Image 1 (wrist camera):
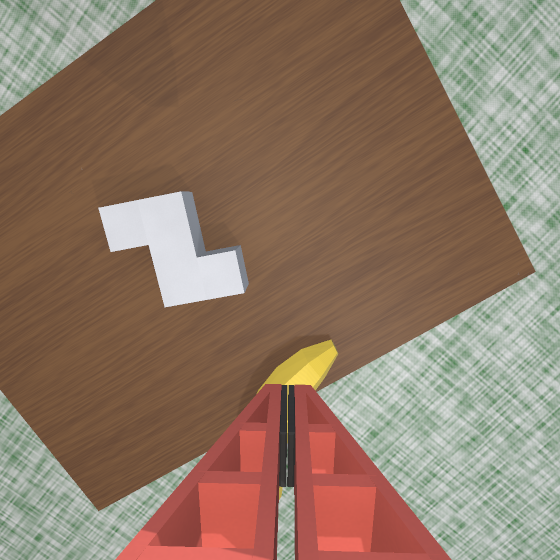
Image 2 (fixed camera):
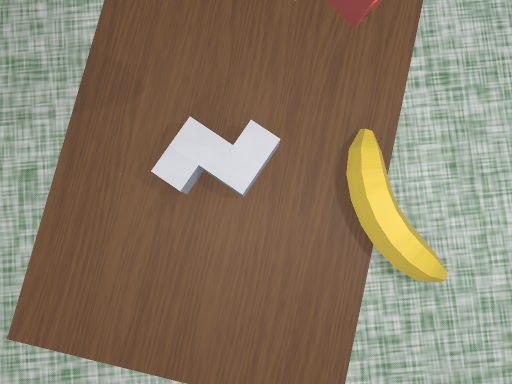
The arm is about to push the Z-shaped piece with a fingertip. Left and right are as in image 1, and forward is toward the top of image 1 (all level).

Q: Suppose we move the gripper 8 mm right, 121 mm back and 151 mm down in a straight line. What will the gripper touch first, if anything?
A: Nothing
